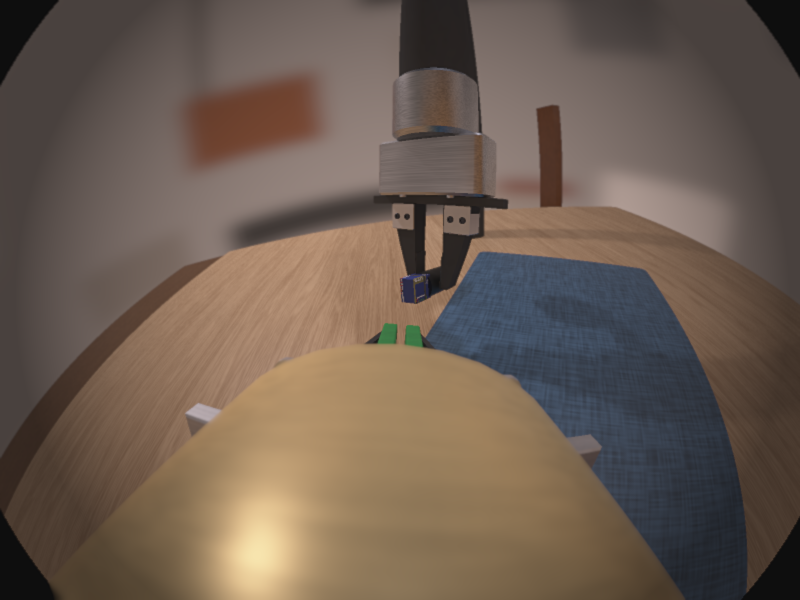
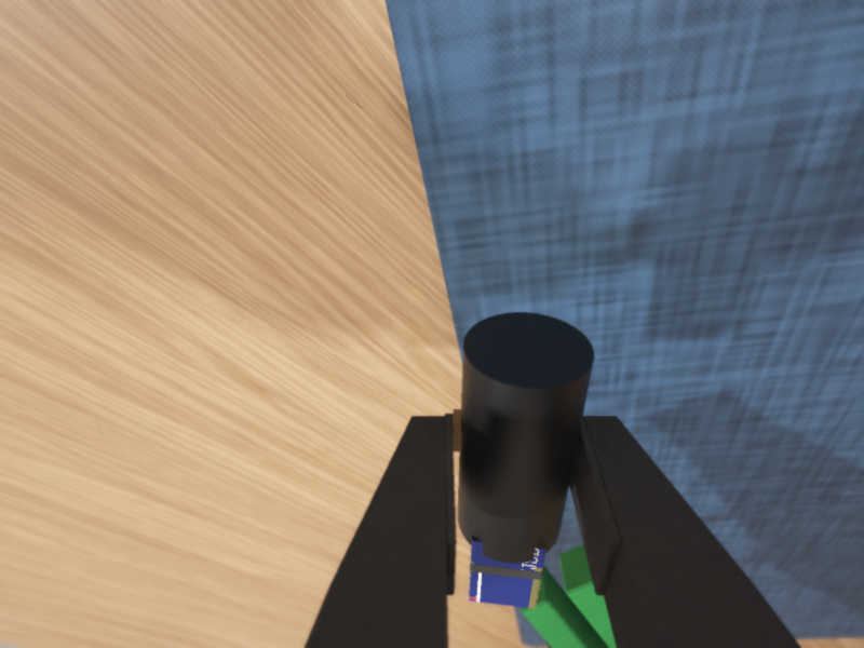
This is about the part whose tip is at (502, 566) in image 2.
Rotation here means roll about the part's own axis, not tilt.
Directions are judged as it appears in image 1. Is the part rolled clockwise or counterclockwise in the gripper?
counterclockwise
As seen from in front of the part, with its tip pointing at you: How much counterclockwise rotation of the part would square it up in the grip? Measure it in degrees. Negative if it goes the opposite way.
-7
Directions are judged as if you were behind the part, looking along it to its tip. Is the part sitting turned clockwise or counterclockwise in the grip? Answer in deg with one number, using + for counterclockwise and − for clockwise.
-7
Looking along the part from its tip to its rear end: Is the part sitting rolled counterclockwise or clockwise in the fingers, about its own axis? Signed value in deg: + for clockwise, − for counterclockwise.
-7
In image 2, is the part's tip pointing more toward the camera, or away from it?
away
